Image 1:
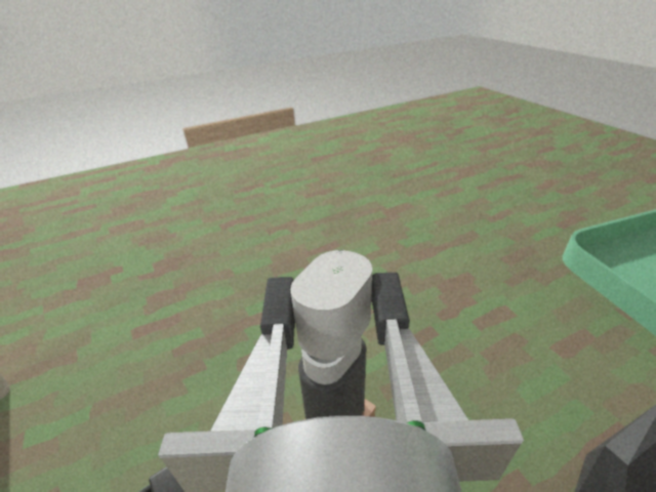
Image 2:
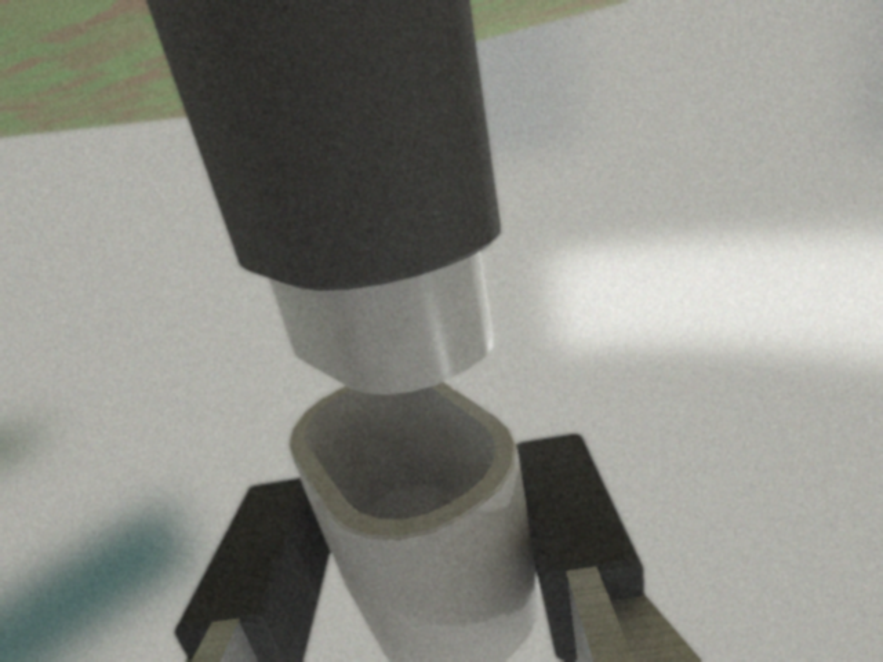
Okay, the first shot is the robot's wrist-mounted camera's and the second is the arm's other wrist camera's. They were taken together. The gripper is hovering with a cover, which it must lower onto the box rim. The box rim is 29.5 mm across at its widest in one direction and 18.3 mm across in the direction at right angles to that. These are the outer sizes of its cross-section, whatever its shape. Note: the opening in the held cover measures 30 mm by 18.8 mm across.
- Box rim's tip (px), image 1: (332, 339)
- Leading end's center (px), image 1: (335, 326)
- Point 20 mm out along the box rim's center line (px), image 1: (330, 307)
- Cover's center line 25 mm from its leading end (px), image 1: (332, 278)
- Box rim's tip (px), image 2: (386, 341)
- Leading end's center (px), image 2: (393, 435)
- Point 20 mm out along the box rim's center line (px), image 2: (418, 469)
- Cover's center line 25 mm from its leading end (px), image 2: (432, 567)
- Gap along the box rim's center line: 12 mm
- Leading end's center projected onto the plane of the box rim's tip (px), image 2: (371, 353)
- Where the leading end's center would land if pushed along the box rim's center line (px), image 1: (336, 344)
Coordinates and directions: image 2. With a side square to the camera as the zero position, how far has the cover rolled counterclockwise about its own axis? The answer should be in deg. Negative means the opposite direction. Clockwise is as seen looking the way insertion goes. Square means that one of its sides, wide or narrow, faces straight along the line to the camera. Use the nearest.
-18
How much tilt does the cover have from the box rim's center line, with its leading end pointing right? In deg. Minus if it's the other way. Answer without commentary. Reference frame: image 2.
-1
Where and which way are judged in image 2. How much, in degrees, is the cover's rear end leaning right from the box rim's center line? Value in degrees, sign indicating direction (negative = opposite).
1
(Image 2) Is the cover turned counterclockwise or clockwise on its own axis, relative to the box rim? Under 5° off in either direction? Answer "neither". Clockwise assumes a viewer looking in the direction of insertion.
Counterclockwise
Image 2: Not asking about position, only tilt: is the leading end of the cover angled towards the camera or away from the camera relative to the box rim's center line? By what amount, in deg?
Towards, 3°
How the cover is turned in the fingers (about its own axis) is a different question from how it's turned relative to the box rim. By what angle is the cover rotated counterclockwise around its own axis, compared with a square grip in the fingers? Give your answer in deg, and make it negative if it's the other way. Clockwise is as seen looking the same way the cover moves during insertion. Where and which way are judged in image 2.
-32
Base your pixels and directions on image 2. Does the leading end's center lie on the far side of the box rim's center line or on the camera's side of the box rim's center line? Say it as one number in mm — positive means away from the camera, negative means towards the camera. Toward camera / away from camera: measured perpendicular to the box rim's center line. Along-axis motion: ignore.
-2
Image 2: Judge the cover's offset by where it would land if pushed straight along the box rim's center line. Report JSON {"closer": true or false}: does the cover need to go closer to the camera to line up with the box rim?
{"closer": false}
